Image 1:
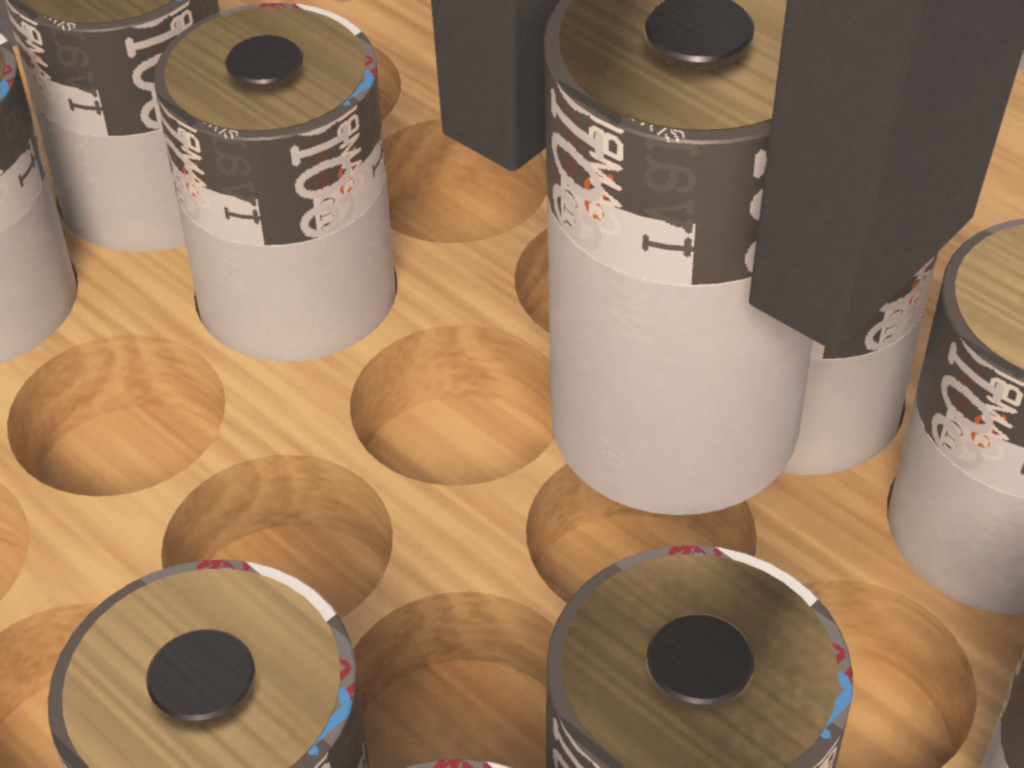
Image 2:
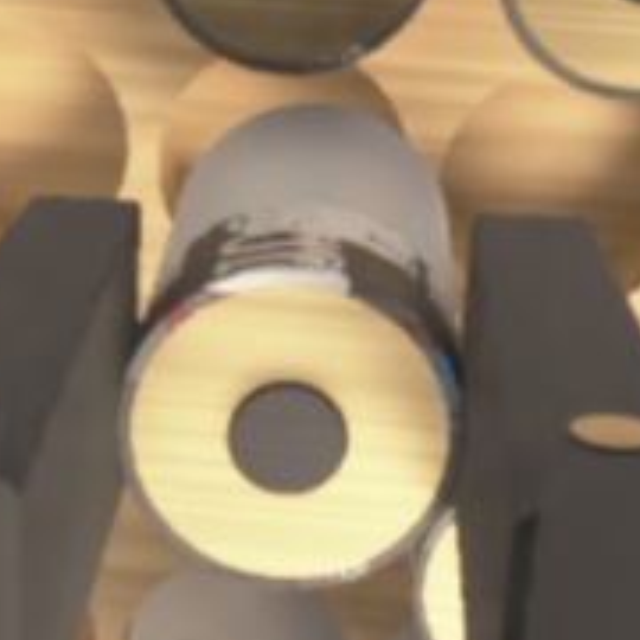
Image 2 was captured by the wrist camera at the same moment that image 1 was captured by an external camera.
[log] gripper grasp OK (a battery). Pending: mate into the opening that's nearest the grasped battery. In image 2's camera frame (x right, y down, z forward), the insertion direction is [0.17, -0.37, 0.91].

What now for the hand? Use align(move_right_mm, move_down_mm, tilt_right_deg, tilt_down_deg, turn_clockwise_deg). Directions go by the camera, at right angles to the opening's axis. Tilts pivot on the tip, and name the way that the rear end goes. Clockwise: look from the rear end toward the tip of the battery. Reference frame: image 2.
align(-3.8, -0.8, 0, -2, 0)
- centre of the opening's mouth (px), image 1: [641, 531]
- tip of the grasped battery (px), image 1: [674, 417]
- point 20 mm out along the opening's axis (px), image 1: [649, 417]
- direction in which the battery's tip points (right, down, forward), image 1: [0.03, 0.65, 0.76]
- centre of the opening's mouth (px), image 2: [281, 168]
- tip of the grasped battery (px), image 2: [309, 235]
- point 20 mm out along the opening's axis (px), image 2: [272, 216]
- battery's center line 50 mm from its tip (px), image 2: [287, 435]
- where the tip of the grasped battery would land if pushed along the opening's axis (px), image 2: [317, 177]
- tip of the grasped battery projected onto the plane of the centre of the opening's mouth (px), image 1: [662, 552]
